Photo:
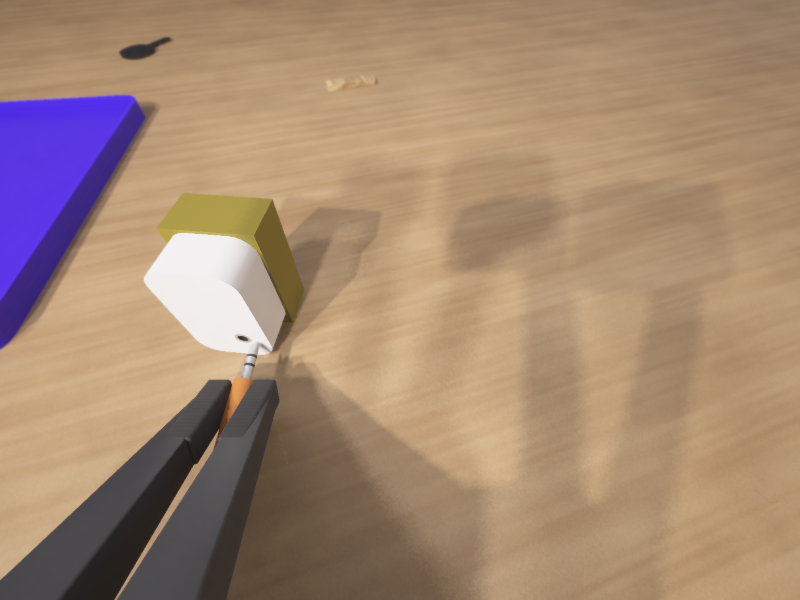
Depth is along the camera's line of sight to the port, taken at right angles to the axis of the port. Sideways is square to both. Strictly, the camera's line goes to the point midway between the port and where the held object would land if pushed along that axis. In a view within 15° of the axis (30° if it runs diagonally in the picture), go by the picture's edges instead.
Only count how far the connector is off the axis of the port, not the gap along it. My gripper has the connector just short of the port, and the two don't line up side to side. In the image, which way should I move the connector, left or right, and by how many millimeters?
Left, 4.7 mm

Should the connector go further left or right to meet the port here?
left

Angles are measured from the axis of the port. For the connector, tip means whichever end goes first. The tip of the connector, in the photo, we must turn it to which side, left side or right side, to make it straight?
right
